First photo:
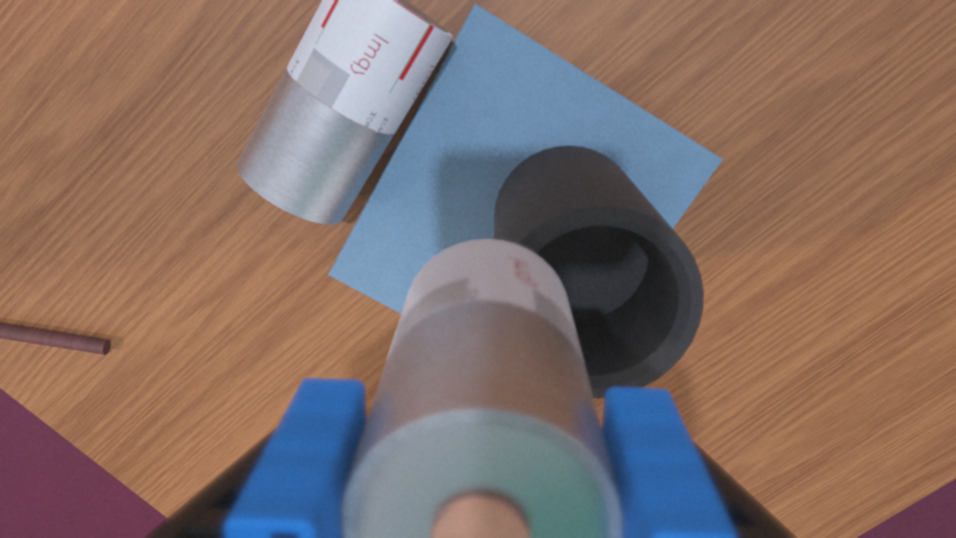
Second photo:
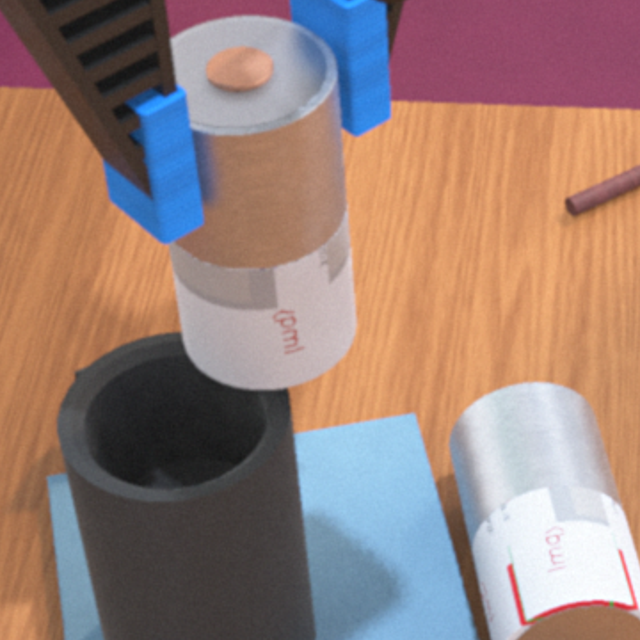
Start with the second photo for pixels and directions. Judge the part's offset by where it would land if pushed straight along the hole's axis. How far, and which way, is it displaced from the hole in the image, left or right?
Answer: 20 mm right
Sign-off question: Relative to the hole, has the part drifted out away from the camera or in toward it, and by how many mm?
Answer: Out away from the camera, 12 mm
